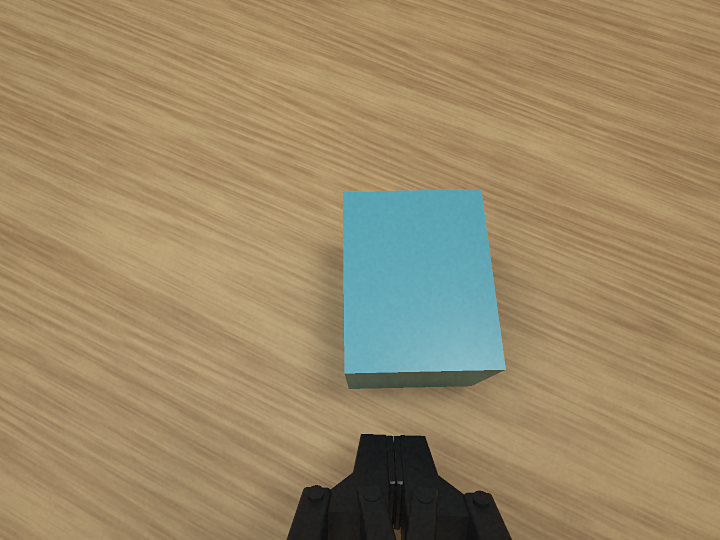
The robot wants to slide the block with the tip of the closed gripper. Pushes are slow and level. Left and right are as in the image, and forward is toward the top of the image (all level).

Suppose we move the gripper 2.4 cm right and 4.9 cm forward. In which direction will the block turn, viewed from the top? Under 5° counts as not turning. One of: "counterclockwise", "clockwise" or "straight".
counterclockwise

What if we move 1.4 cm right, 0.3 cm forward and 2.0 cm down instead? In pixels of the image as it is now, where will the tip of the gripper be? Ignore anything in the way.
(426, 445)

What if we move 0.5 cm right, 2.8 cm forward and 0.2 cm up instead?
(405, 371)

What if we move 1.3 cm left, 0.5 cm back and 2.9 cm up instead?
(349, 480)

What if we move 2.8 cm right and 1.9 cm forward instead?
(472, 397)
